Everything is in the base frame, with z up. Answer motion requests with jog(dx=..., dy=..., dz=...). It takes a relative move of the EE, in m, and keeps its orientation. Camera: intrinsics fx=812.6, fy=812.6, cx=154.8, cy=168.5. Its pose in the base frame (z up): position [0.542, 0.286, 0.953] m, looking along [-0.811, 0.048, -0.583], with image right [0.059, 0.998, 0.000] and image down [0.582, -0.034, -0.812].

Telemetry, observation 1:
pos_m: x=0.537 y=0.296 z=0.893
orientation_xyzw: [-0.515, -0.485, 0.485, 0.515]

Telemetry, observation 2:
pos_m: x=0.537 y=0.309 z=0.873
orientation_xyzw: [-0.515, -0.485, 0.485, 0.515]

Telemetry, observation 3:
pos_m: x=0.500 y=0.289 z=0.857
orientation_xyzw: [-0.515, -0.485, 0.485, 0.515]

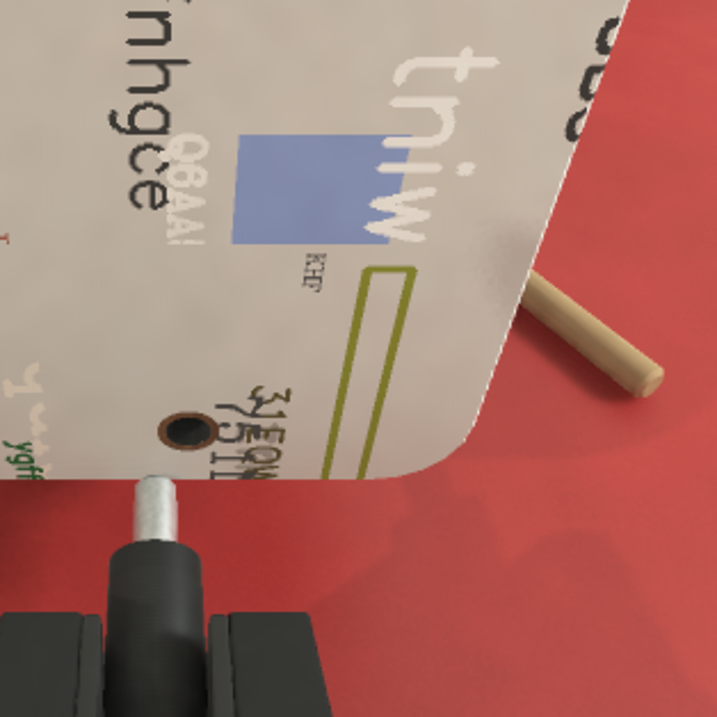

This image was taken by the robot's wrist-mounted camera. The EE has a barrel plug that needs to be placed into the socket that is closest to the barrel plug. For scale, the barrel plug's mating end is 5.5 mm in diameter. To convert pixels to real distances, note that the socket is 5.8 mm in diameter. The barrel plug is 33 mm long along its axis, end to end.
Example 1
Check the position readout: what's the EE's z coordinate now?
0.857

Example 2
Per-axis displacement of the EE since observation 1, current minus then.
x=-0.037 y=-0.007 z=-0.036

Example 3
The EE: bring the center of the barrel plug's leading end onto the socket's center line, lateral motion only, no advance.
jog(dx=0.000, dy=0.004, dz=0.011)
